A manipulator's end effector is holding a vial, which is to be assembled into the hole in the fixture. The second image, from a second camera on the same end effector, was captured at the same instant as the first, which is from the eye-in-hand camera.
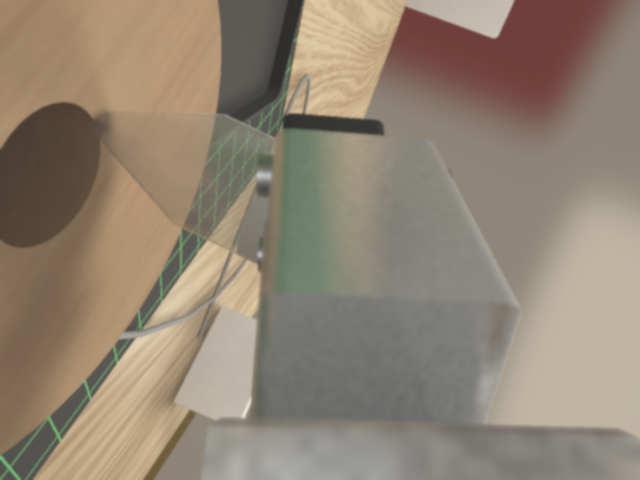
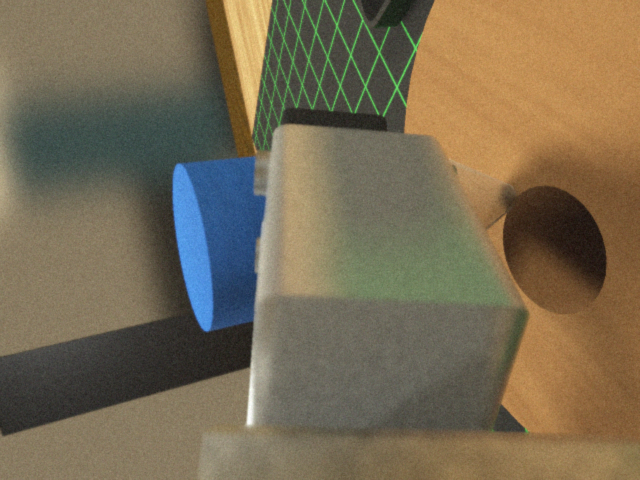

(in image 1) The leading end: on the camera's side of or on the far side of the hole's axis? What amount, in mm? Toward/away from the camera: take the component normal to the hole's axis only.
far side, 8.3 mm

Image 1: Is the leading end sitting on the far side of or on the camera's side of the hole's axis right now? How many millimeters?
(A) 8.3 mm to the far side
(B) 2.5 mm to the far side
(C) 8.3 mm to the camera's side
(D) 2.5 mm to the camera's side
A

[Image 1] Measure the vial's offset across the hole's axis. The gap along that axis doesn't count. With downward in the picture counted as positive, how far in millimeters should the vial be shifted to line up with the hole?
+12.5 mm

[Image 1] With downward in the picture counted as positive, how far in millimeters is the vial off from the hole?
-12.5 mm

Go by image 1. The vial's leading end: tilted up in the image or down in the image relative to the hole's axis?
up

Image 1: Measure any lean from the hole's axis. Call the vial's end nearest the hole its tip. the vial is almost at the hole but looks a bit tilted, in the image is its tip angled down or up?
its tip is angled up.

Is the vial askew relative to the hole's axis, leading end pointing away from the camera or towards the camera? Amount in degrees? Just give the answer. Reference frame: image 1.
towards, 3°
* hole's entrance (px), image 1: (51, 176)
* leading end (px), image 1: (105, 124)
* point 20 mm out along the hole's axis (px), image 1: (155, 219)
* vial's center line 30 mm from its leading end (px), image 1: (246, 192)
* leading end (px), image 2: (506, 196)
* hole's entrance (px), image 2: (548, 250)
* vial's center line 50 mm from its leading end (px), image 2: (296, 231)
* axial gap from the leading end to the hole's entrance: 0.4 mm
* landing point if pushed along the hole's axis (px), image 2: (508, 196)
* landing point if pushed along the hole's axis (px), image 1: (103, 123)
